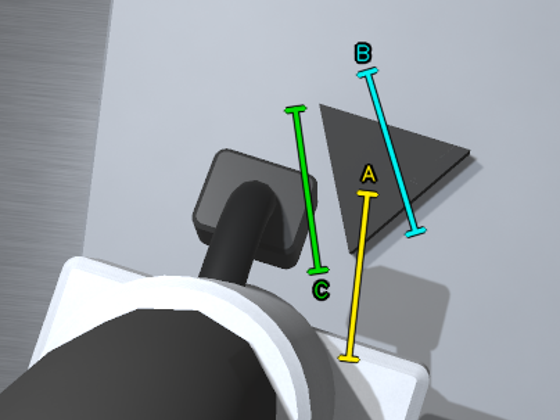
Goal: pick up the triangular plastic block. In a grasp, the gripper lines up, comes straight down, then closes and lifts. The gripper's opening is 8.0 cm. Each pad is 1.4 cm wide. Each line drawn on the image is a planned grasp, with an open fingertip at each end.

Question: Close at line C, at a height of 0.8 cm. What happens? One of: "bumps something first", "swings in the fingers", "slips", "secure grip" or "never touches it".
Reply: never touches it
